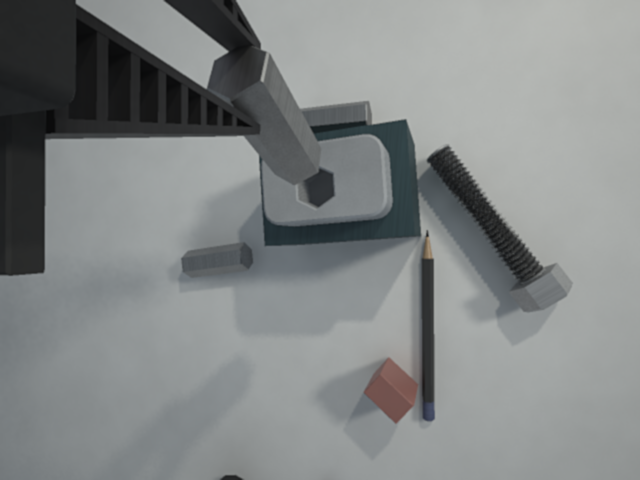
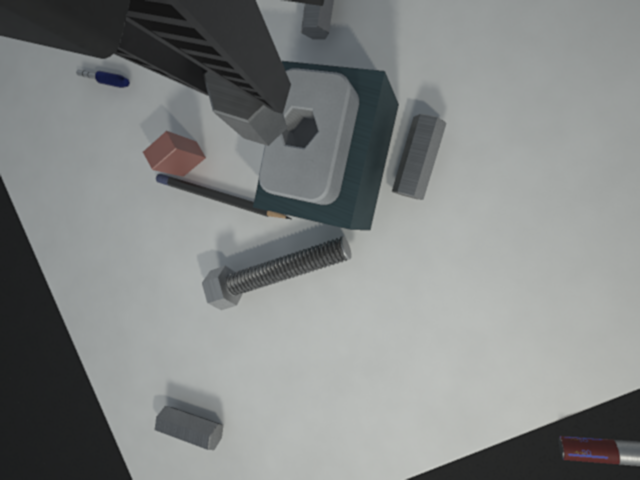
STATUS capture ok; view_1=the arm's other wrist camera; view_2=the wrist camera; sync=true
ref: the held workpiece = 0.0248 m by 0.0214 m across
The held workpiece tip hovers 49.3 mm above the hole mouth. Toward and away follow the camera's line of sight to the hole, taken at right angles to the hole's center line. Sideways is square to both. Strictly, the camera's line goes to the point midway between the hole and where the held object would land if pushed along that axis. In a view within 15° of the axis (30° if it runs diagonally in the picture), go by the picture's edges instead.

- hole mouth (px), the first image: (314, 186)
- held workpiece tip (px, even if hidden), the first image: (298, 162)
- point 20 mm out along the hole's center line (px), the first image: (302, 182)
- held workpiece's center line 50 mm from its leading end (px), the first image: (248, 87)
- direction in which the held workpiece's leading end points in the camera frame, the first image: [0.29, 0.35, 0.89]
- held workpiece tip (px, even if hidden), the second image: (262, 120)
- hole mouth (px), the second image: (298, 127)
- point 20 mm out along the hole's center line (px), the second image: (284, 118)
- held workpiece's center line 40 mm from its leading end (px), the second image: (248, 99)
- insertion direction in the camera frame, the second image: [0.31, -0.01, 0.95]
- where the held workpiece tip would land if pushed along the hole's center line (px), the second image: (300, 143)
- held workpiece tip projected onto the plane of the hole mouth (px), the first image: (329, 178)
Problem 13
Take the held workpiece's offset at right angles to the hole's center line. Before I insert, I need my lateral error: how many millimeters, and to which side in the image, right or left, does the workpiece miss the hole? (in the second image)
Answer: 1.7 mm, right
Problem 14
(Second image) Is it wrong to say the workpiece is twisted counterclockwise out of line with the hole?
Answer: Yes
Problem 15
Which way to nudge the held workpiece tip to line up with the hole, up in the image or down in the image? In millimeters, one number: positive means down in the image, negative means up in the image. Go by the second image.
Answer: -9.8
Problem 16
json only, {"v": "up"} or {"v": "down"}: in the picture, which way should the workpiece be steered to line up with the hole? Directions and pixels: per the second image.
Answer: {"v": "up"}
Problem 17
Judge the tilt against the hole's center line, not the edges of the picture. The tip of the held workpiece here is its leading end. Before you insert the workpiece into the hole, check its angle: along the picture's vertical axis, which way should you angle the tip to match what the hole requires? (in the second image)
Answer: Down
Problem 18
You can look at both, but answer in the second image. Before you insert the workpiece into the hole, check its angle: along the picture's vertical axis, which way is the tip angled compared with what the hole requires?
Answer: Up
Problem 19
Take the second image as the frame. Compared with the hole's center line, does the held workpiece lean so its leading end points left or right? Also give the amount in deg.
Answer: left, 20 degrees
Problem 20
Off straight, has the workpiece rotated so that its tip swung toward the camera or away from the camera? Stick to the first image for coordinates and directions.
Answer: Toward the camera
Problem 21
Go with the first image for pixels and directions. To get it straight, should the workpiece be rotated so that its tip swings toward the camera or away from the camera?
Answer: Away from the camera
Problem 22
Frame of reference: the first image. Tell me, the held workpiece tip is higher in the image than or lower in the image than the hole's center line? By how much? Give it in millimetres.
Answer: higher, 7.9 mm
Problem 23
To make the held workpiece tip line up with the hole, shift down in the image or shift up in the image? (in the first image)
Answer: down
